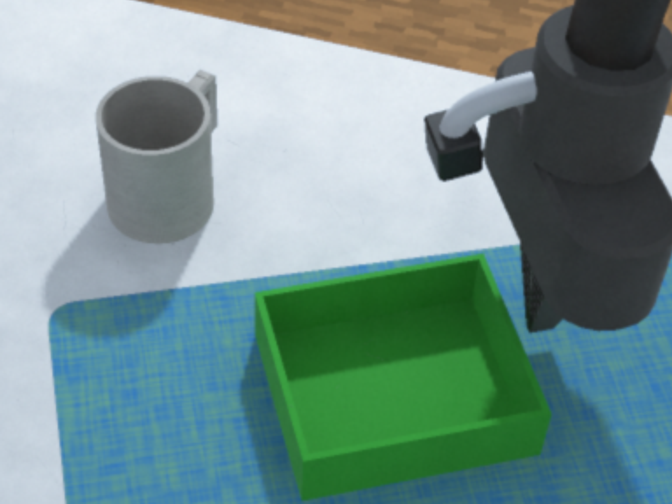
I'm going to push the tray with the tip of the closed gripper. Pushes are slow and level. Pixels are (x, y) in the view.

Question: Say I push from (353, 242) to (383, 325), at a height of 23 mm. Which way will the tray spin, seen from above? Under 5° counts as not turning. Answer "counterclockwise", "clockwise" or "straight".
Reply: straight
